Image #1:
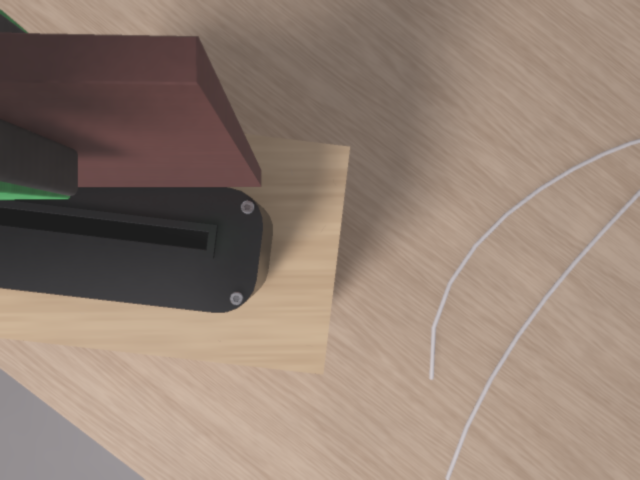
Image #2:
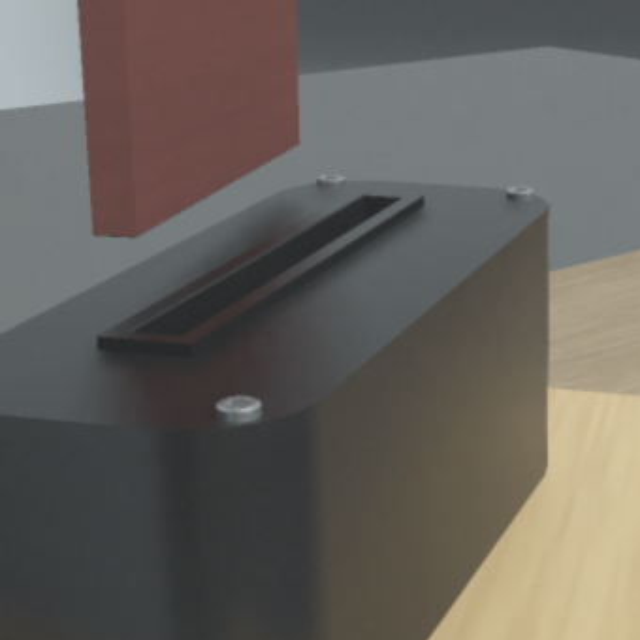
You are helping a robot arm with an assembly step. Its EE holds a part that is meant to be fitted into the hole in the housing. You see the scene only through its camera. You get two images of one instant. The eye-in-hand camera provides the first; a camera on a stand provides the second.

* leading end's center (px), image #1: (147, 178)
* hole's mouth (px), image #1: (96, 227)
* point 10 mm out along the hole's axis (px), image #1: (78, 226)
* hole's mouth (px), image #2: (286, 254)
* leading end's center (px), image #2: (211, 183)
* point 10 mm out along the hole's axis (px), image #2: (282, 171)
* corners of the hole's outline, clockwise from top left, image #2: (129, 331), (363, 195), (401, 197), (180, 335)
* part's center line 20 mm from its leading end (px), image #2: (204, 24)
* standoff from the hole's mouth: 0.45 cm
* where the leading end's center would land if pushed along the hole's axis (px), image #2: (213, 217)
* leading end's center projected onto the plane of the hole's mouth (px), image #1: (153, 180)
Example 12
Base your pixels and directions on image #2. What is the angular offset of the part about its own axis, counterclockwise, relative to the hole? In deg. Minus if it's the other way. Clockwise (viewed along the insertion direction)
7
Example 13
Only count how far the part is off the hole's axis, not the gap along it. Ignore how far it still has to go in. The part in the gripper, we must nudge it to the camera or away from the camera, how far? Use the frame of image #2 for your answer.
To the camera, 20.8 mm.
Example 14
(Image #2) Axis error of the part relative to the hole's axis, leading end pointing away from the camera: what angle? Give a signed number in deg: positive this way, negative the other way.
-1
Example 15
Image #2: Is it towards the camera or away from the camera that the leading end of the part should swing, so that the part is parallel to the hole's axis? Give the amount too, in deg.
away, 1 degree
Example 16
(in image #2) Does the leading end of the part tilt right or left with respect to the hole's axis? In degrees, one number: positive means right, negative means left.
-1
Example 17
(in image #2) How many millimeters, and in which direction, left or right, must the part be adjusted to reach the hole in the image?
8.6 mm, right
